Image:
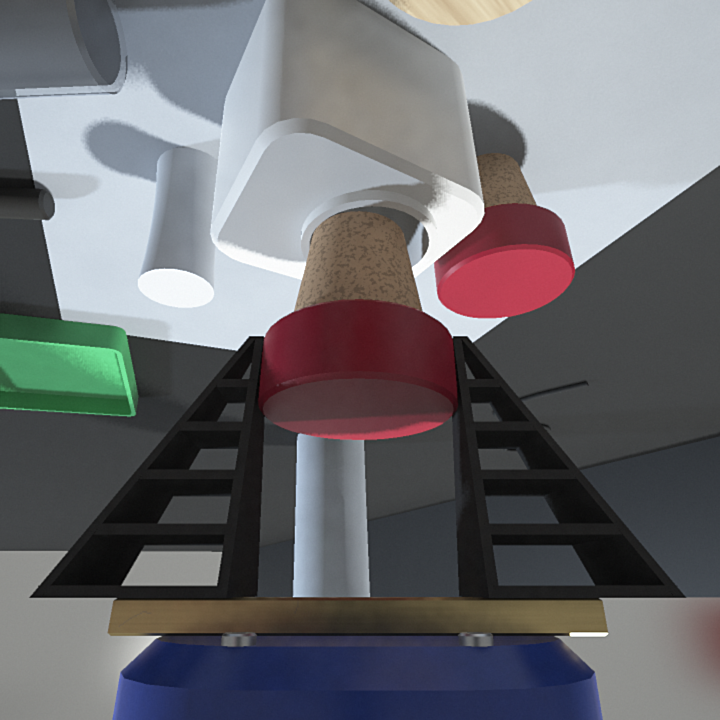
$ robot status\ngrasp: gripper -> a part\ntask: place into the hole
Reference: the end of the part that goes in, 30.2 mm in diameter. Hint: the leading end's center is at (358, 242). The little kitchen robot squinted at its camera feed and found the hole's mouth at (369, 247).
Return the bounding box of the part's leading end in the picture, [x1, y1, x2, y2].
[312, 211, 404, 268]
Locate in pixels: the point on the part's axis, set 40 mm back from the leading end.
(358, 392)
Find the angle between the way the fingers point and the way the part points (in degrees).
0 degrees
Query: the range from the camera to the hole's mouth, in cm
13.4 cm
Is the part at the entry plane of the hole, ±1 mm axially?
Yes
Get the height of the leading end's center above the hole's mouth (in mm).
0.5 mm
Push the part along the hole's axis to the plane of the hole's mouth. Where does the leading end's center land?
(358, 240)
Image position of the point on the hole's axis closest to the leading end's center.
(369, 248)
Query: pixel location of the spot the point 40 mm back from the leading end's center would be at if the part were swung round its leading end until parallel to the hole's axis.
(363, 392)
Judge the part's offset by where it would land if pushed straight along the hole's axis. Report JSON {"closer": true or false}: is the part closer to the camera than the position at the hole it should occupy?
{"closer": true}
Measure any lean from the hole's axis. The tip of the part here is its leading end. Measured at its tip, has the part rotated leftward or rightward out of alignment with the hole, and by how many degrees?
Rightward, 2°
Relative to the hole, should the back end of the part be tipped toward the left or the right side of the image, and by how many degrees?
Toward the right side, 2 degrees
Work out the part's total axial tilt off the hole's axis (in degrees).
2 degrees
